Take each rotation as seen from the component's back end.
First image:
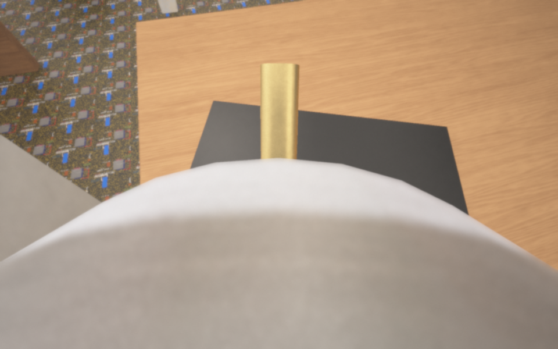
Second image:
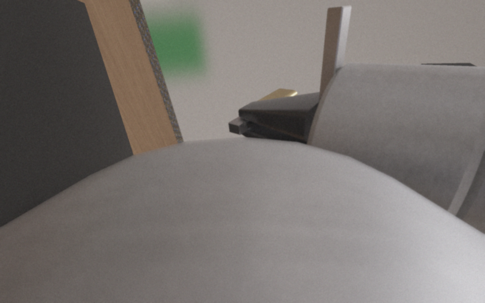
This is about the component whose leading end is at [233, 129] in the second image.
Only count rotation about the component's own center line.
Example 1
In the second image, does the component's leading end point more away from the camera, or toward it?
Toward
